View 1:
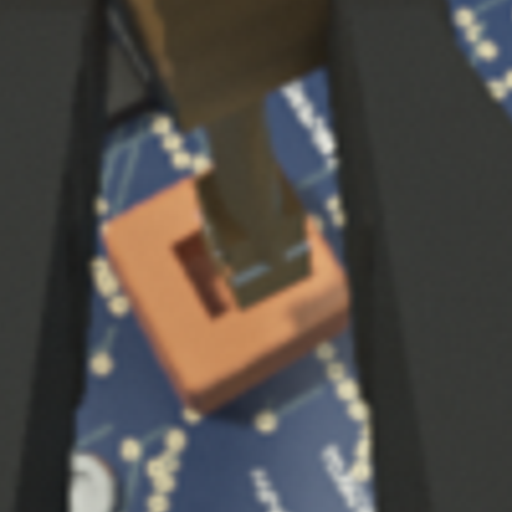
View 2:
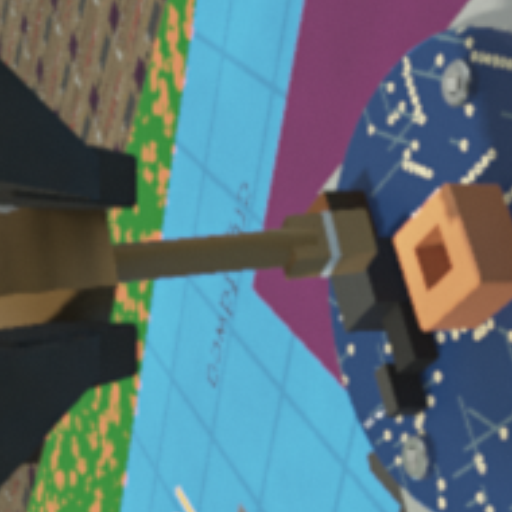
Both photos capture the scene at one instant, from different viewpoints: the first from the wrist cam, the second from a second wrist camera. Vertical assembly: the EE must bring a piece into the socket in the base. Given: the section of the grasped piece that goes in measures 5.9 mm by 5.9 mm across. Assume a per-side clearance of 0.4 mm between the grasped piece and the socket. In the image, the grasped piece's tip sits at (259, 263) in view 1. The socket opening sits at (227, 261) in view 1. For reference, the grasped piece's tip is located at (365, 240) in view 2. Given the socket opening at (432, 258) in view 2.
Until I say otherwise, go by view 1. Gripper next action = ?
Swing the piece's rear end 5° to the right and 10° nearer to the camera, pivoting on its tip. Twist it 3° anticlockwise, as seen from its rear end. Shift the piece 2 mm to the left and 4 mm further from the camera. Then push it straight in.

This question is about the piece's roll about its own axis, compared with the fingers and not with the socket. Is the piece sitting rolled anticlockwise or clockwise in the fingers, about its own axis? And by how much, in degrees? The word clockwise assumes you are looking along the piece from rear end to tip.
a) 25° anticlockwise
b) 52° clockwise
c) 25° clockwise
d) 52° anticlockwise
a

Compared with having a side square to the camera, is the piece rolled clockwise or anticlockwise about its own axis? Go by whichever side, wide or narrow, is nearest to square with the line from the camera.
anticlockwise
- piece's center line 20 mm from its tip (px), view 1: (235, 119)
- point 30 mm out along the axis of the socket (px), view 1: (226, 129)
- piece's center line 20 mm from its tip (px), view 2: (206, 255)
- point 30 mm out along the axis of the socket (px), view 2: (219, 260)
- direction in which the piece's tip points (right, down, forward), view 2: [0.98, -0.09, 0.20]
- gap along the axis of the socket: 12 mm
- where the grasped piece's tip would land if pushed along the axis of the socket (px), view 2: (448, 240)
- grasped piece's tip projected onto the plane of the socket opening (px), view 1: (258, 309)
